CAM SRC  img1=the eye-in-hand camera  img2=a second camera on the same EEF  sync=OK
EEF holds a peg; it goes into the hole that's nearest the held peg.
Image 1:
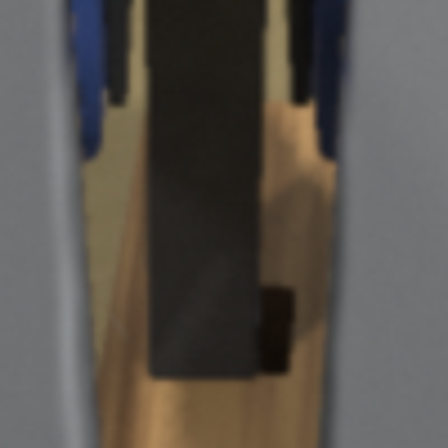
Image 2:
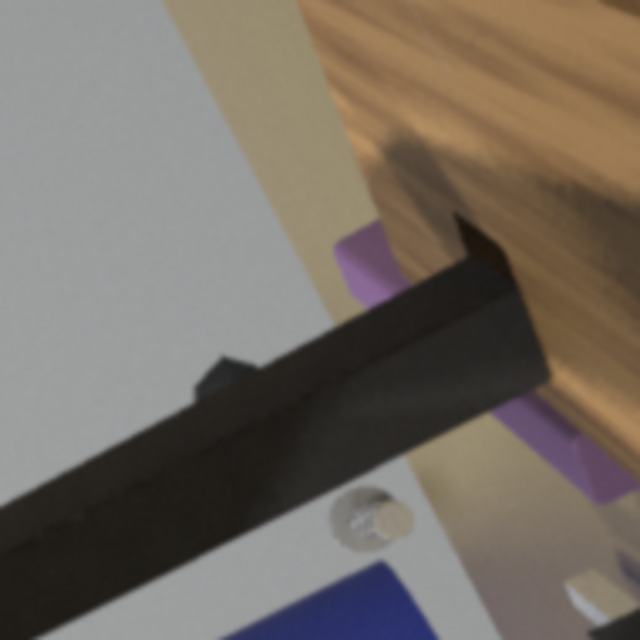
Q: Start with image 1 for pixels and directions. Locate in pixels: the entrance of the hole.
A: (238, 326)
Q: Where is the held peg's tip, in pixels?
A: (202, 337)
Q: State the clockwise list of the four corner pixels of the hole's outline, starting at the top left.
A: (189, 278), (297, 286), (290, 377), (177, 368)
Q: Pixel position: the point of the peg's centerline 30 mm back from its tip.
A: (205, 39)
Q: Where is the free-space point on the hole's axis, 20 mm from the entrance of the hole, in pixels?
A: (241, 136)
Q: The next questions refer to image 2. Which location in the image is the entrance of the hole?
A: (493, 277)
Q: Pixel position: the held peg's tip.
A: (511, 316)
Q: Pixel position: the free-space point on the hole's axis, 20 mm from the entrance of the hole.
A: (230, 418)
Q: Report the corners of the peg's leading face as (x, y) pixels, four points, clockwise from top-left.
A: (468, 251), (518, 283), (554, 383), (504, 345)
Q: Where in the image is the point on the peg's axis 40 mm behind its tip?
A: (5, 579)
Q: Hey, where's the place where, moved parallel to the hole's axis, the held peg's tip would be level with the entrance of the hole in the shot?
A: (513, 314)
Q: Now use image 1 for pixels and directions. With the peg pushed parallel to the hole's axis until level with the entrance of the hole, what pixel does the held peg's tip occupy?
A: (202, 339)
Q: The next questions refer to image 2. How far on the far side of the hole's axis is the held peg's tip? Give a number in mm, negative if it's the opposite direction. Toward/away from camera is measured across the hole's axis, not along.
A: 0
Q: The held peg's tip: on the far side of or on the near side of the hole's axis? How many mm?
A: 0 mm
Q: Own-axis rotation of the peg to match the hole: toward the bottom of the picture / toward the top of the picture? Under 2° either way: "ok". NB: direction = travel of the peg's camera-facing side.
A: down
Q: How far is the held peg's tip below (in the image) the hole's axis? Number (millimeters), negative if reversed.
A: 3
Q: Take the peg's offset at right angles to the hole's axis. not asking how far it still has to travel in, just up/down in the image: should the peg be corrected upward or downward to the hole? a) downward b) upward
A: b
